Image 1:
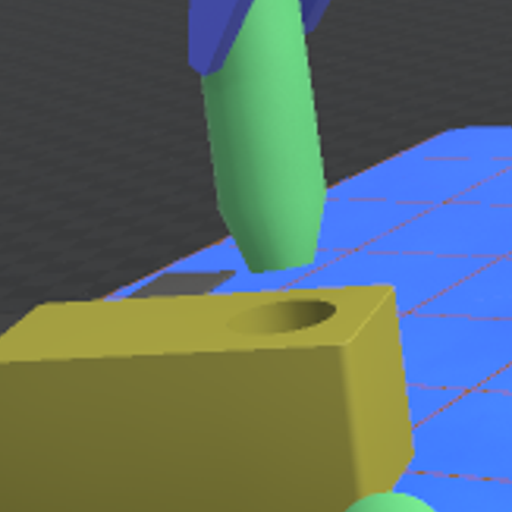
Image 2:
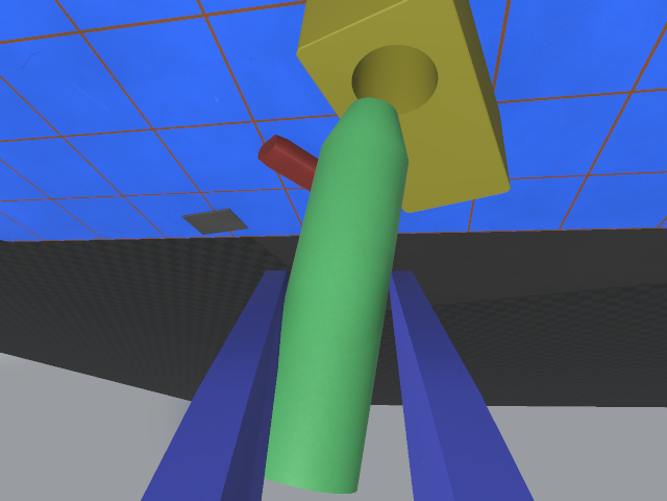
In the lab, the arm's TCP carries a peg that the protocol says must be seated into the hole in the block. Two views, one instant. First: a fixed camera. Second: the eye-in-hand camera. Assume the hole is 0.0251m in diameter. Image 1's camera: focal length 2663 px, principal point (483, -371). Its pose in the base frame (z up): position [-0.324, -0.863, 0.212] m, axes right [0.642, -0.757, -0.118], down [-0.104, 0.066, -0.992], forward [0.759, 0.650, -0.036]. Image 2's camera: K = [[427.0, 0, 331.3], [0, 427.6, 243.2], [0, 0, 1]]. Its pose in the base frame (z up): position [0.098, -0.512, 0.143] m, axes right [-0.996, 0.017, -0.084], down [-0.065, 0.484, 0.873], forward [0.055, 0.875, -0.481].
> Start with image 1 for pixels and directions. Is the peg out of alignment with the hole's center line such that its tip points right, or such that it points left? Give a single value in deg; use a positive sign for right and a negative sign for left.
1
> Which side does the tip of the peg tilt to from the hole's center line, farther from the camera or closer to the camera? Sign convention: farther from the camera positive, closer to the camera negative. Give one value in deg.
-11
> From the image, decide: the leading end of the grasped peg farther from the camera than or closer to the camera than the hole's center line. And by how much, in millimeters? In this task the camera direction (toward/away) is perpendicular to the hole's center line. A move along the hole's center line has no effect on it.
7 mm farther
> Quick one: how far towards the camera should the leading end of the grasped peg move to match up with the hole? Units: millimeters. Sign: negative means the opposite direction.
7
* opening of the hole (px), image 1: (281, 316)
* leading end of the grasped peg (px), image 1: (281, 267)
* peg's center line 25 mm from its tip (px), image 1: (266, 158)
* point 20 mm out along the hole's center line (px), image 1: (270, 230)
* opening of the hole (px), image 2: (394, 82)
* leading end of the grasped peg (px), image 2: (372, 115)
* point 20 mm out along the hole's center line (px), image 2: (393, 133)
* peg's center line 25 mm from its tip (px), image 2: (357, 190)
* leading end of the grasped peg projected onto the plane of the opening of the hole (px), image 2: (373, 92)
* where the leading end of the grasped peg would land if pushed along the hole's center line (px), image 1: (286, 307)
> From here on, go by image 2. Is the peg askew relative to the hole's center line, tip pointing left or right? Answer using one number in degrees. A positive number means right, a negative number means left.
7
